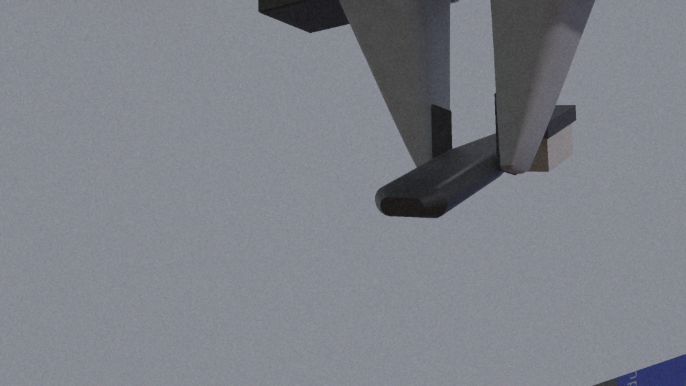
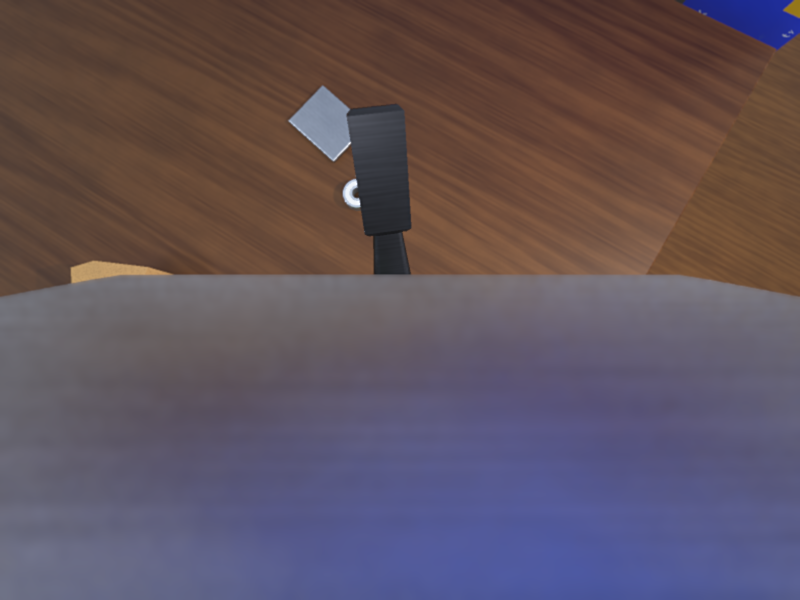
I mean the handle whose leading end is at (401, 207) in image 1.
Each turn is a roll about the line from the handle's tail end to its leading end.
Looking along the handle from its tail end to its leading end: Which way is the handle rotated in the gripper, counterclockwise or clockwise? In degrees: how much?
Counterclockwise, 9°
